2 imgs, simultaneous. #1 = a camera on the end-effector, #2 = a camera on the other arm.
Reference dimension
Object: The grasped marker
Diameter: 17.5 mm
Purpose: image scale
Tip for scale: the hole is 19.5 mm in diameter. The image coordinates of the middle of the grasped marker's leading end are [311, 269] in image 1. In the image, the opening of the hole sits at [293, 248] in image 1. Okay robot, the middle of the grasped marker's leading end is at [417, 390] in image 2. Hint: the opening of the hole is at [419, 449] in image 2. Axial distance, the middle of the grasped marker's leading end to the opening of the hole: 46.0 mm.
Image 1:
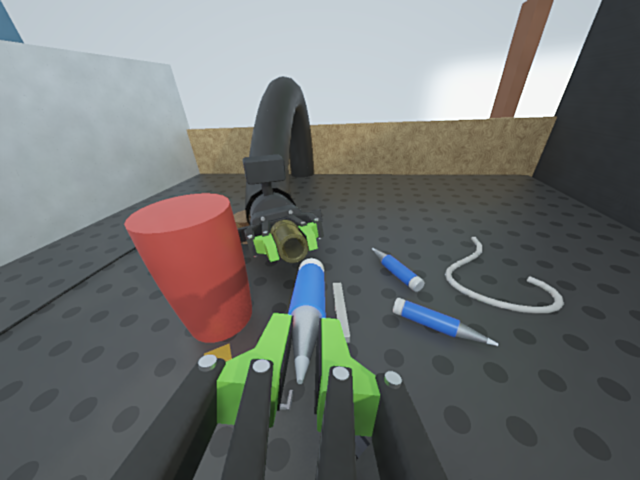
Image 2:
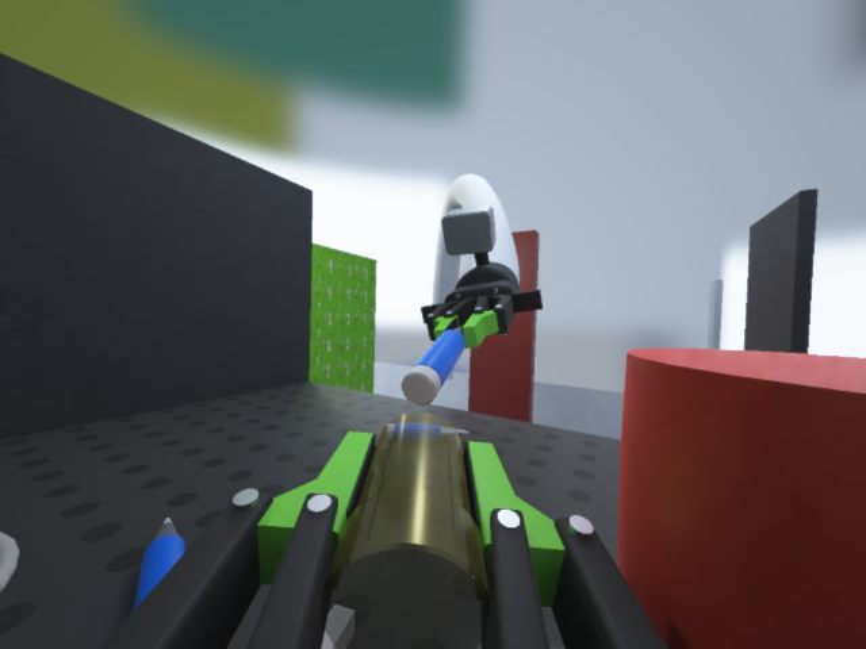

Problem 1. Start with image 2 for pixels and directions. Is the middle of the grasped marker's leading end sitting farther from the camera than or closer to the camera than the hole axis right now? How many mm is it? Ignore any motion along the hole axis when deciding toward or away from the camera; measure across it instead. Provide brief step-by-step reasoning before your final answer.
Image 2: leading end at [417, 390], hole at [419, 449]
Image 1: leading end at [311, 269], hole at [293, 248]
Let g be the gap along the axis, d the offset away from image 2's camera, and s the offset to the right in image 2
s ≈ -3.2 mm
In image 2 it looks 25.6 mm out along the axis: 0.57 g - 0.82 d - 0.02 s = 25.6
In image 1 it looks 19.4 mm out along the axis: 0.39 g + 0.89 d - 0.25 s = 19.4
Solving: g = 45.9 mm, d = 0.8 mm
So: Farther, 0.8 mm

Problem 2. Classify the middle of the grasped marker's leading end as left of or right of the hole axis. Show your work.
Leading end at [417, 390], hole at [419, 449]
Gap along the axis ≈ 46.0 mm
Pushed straight in, it lands at [409, 450]
Its miss has a component of 9.8 px left
Scale that way ≈ 3.1 px/mm
Offset = 9.8 / 3.1 = 3.2 mm
So: Left

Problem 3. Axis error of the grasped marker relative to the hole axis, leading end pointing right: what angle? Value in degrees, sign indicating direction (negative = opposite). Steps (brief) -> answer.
Leading end at [417, 390]
50 mm back along its center line: [447, 349]
If it were straight, that would be at [422, 355]
The difference has a component of 23.6 px right
At about 1.63 px/mm, that's 23.6 / 1.63 = 14.5 mm
Its tail end leans asin(14.5 / 50) = 17° that way, so its leading end points left
So: -17

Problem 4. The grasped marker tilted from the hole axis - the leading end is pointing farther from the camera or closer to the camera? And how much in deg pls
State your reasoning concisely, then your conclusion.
Leading end at [417, 390]
50 mm back along its center line: [447, 349]
If it were straight, that would be at [422, 355]
The difference has a component of 10.0 px closer to the camera
At about 1.56 px/mm, that's 10.0 / 1.56 = 6.4 mm
Its tail end leans asin(6.4 / 50) = 7° that way, so its leading end points farther from the camera
So: Farther, 7 deg
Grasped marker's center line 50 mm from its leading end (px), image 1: [307, 306]
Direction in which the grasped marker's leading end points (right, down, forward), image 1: [0.00, -0.25, 0.97]
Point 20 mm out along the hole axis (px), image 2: [422, 418]
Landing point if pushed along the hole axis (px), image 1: [297, 248]
